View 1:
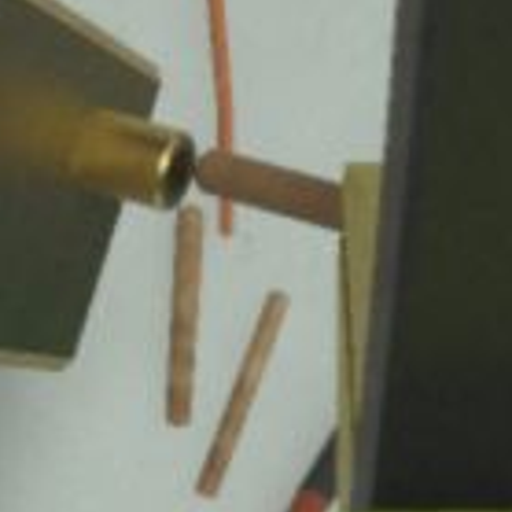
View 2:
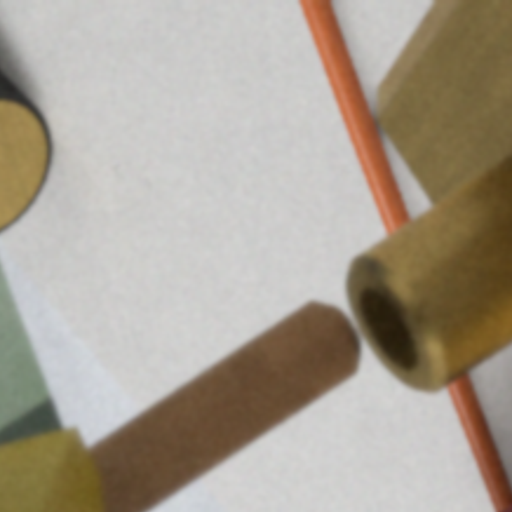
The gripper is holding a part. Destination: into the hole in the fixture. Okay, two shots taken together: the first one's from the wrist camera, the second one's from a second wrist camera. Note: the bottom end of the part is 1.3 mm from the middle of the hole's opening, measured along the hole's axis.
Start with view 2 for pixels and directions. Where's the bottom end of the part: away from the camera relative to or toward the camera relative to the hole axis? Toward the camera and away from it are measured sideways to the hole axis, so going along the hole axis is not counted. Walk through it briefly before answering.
View 2: tip at (344, 329), hole at (388, 330)
View 1: tip at (200, 168), hole at (179, 173)
Let g be the gap along the axis, d the offset away from view 2's camera, and s the offset downward in view 2
s ≈ -1.1 mm
In view 2 it looks 1.6 mm out along the axis: 0.93 g + 0.35 d = 1.6
In view 1 it looks -0.9 mm across the axis (down is positive): -0.99 d - 0.13 s = -0.9
Solving: g = 1.3 mm, d = 1.1 mm
Answer: Away
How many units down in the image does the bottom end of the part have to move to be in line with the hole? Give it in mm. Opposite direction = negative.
1.1
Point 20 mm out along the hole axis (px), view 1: (394, 235)
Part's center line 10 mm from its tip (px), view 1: (305, 197)
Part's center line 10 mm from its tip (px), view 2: (168, 446)
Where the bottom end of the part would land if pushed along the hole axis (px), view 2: (368, 314)
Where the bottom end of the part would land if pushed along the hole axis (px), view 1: (187, 164)
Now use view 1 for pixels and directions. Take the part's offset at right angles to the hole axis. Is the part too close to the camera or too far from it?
Too far
